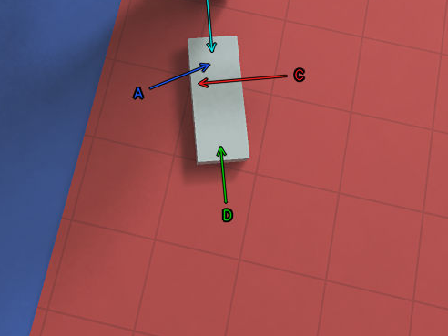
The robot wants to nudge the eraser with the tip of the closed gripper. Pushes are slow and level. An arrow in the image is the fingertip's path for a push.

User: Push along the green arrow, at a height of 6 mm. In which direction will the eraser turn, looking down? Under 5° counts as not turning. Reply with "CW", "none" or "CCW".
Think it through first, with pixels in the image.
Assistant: The push goes from (225, 202) to (220, 147).
In the image, it goes mostly up.
The center of mass is at (216, 99).
The push's line passes through the center of mass.
Pushing up, through the center of mass, slides it with almost no turn.
Answer: none
